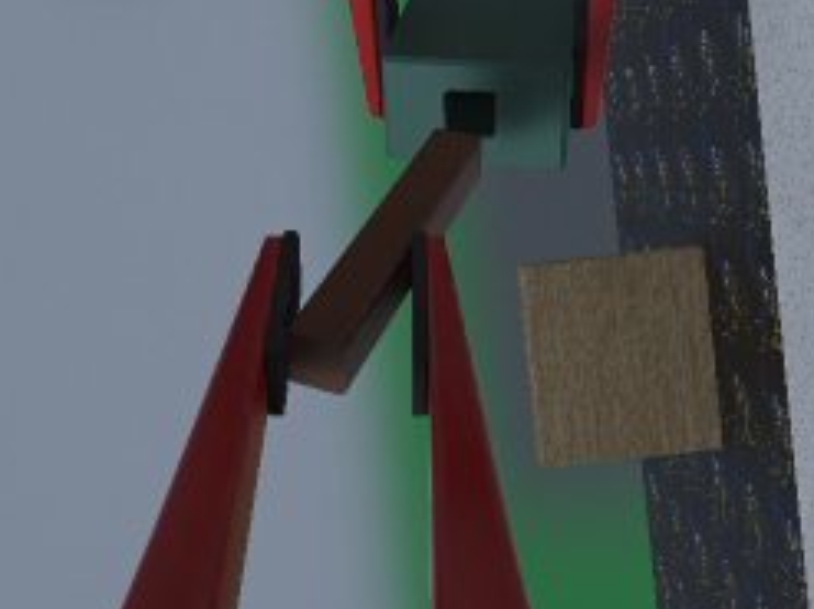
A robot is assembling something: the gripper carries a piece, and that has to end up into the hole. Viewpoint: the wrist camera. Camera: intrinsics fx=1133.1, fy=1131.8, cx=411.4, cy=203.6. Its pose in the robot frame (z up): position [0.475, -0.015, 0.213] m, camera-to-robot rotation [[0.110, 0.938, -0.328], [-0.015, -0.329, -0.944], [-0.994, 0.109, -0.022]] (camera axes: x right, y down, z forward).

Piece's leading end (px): (456, 154)
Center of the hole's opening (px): (470, 114)
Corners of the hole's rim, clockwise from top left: (444, 90), (496, 93), (495, 139), (445, 135)
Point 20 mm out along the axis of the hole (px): (454, 171)
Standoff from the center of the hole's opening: 12 mm
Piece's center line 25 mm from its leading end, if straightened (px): (433, 235)
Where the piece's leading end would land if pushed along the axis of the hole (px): (466, 120)
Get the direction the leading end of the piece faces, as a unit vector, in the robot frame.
[-0.70, -0.56, -0.44]
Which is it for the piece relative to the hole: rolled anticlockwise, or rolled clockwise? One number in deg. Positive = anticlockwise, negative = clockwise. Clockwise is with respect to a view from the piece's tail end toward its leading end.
-2
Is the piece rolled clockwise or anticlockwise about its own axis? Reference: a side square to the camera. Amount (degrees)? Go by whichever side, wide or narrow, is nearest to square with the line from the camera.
28° anticlockwise
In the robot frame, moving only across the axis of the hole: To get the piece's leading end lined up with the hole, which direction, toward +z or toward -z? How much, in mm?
1 mm -z
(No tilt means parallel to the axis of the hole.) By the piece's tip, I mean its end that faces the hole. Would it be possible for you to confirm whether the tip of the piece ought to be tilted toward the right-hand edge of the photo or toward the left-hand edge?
It ought to be tilted toward the left-hand edge.
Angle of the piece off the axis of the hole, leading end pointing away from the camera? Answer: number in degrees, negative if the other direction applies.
-4
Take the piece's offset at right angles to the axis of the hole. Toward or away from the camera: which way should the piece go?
Toward the camera
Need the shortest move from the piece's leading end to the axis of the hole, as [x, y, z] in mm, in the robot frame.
[-0.6, 1.1, -0.7]
